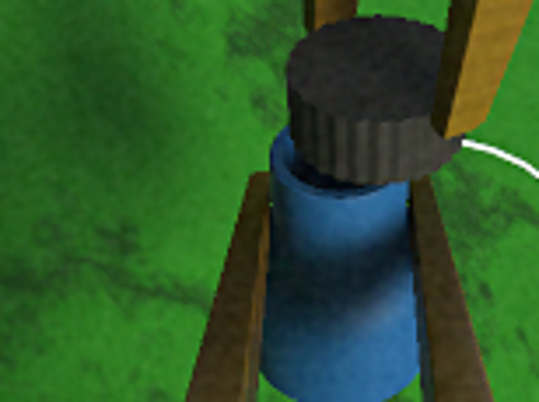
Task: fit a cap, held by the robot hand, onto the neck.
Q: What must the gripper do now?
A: Shift the cap 6.3 mm to the left. Then slide it straight on.
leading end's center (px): (377,125)
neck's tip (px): (339,151)
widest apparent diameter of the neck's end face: 134 px
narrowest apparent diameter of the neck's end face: 89 px
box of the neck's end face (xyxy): [272, 109, 406, 198]
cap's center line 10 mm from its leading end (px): (378,77)
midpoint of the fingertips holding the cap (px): (386,79)
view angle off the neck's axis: 47.9°
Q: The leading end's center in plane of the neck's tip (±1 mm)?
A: no
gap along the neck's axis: 5.6 mm
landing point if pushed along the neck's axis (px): (376,149)
